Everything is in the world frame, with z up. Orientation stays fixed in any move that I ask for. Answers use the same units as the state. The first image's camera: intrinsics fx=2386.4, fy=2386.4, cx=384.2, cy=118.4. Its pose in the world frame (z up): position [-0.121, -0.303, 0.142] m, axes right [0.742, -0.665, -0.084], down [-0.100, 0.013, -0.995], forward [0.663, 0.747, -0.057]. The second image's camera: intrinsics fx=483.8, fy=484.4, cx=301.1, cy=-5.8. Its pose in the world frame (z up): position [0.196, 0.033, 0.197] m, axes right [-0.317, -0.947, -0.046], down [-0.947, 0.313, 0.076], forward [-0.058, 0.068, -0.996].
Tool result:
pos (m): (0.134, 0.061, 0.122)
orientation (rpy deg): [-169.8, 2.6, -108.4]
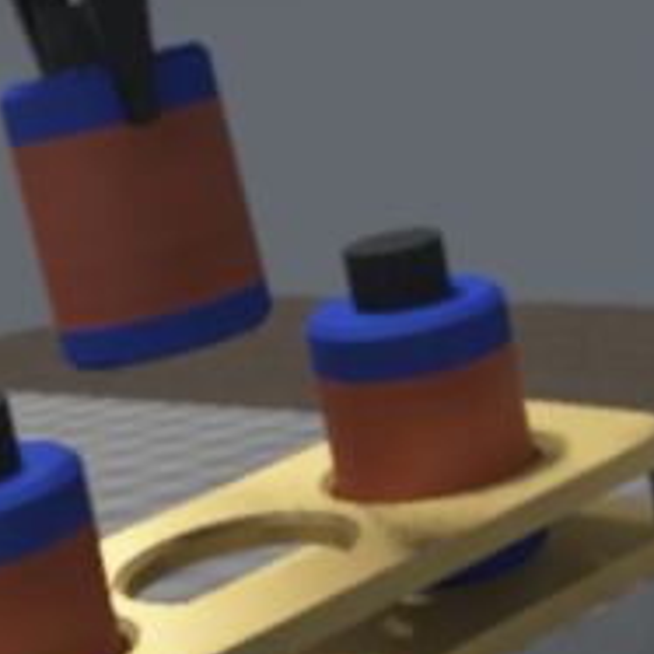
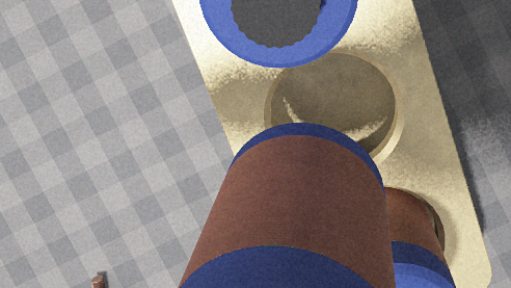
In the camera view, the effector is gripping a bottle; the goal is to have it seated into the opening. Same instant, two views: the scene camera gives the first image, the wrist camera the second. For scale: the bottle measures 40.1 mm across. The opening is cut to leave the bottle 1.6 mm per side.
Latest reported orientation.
[-169.8, 2.6, -108.4]

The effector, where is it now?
(0.134, 0.061, 0.122)

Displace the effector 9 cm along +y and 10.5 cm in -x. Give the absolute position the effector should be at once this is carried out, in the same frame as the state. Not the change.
(0.029, 0.151, 0.122)
